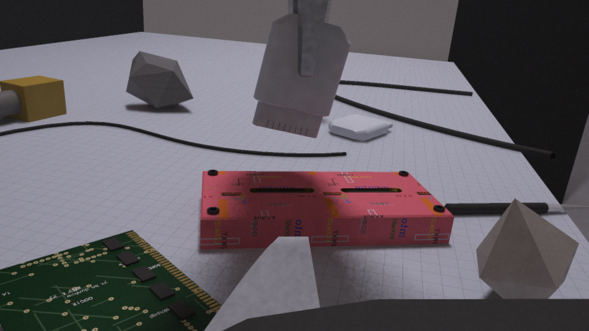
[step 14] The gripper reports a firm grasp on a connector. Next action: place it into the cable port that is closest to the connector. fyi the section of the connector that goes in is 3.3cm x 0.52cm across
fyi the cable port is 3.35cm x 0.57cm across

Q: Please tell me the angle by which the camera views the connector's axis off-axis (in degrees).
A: 76.3°

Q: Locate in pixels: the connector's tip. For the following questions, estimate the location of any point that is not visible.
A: [285, 130]

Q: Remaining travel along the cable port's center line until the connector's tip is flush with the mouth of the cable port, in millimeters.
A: 30.7 mm

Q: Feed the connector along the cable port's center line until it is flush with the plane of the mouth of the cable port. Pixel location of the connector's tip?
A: [281, 188]

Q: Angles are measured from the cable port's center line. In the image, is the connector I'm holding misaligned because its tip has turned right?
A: No

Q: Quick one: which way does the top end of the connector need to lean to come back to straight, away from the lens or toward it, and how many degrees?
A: Toward the lens, 2.4°

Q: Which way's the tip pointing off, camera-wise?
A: Toward the camera.

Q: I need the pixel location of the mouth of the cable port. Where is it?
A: [282, 190]

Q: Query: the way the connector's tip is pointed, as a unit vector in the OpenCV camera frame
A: [-0.27, 0.92, 0.30]

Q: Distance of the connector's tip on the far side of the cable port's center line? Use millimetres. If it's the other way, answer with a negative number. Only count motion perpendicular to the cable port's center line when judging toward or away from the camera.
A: 2.6

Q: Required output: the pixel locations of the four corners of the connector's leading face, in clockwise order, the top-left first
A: [252, 122], [314, 135], [317, 138], [253, 125]
